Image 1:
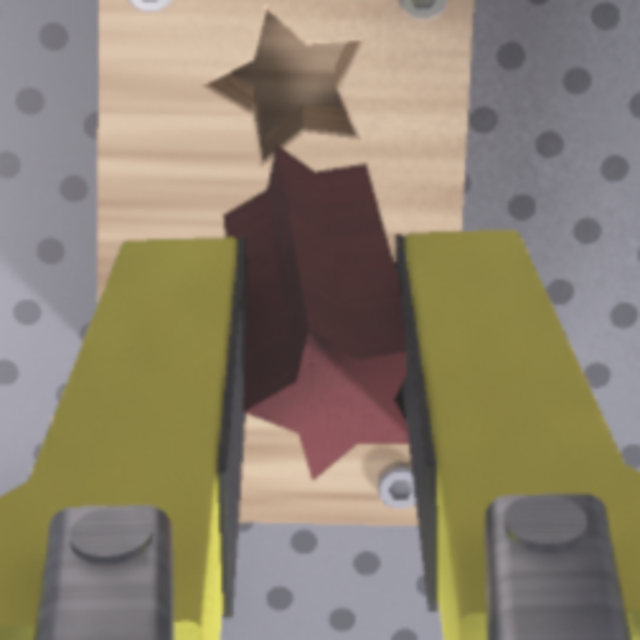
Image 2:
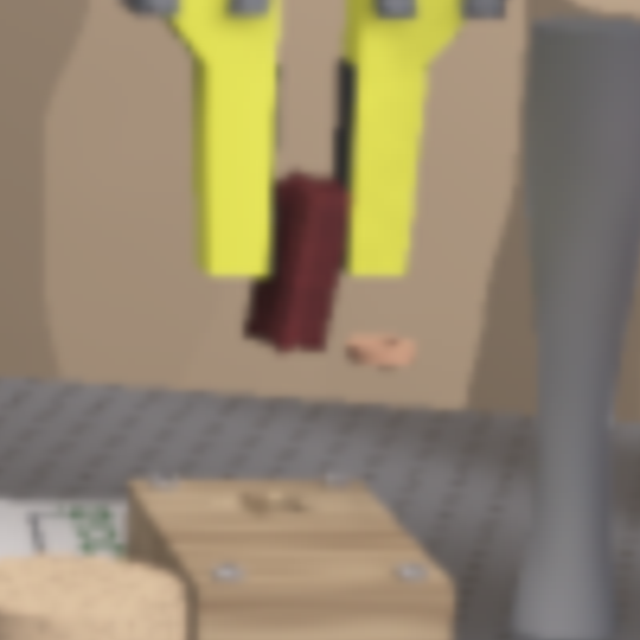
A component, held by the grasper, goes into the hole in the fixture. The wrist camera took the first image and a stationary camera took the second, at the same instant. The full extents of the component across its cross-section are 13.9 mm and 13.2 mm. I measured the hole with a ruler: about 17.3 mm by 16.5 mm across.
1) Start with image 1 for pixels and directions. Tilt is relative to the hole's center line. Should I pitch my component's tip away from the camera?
Yes.

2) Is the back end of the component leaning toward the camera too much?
No

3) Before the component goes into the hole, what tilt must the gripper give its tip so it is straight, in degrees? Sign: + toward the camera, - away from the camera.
-8.7°

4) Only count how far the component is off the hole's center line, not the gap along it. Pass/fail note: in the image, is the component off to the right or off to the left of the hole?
Off to the right

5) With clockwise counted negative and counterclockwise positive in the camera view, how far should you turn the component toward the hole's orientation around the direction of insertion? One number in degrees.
-3.3°

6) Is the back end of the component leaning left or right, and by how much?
Right, 6.0°

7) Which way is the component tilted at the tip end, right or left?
Left

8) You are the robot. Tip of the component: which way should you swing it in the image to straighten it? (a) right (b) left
a

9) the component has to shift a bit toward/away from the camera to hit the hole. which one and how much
toward, 2.2 mm

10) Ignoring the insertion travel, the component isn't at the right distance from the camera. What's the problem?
It's too far from the camera.
